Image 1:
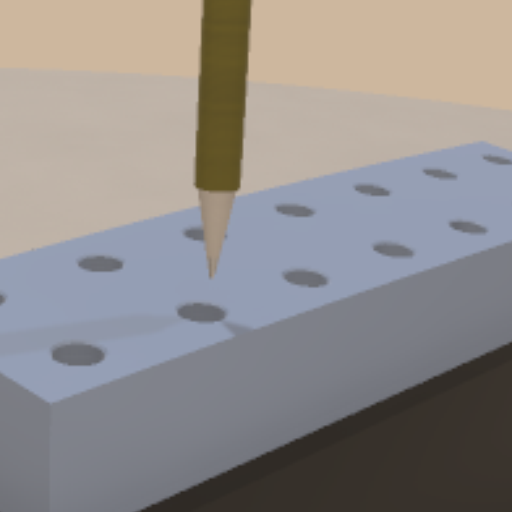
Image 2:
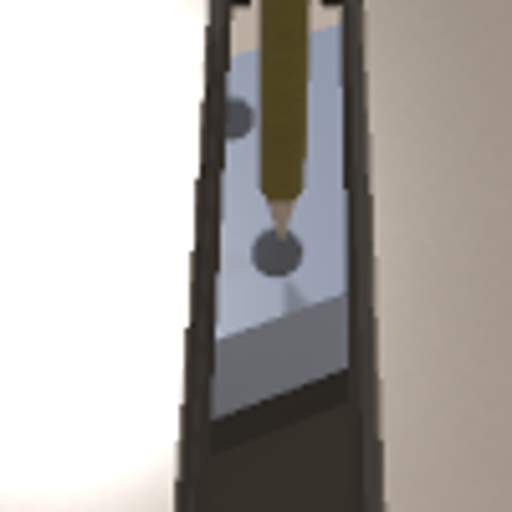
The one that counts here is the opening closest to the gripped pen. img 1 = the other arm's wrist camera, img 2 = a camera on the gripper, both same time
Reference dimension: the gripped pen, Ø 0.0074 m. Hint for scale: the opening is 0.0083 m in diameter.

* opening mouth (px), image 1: [201, 310]
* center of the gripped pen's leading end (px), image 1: [211, 277]
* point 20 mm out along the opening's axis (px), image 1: [209, 198]
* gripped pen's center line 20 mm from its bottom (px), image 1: [218, 161]
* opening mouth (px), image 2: [277, 251]
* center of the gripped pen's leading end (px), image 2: [280, 239]
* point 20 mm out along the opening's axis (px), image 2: [277, 184]
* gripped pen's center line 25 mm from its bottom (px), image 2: [282, 146]
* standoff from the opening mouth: 6.7 mm
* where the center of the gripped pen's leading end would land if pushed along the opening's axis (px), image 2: [280, 261]
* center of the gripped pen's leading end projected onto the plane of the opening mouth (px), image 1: [209, 314]
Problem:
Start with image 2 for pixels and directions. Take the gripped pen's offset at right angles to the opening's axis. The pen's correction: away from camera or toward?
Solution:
Away from the camera.
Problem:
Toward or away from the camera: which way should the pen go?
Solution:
Away from the camera
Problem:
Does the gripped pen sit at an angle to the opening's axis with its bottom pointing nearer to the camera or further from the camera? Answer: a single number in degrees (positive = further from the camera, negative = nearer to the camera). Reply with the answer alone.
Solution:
-2
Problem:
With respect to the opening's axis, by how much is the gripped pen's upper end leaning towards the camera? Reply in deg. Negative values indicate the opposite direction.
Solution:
-2
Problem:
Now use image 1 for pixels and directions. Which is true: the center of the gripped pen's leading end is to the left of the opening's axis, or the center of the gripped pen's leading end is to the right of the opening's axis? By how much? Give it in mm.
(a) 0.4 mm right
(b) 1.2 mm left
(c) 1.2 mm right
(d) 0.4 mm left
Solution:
c
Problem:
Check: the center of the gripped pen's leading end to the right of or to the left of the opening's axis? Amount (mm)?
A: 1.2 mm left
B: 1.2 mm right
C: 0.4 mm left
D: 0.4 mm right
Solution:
B
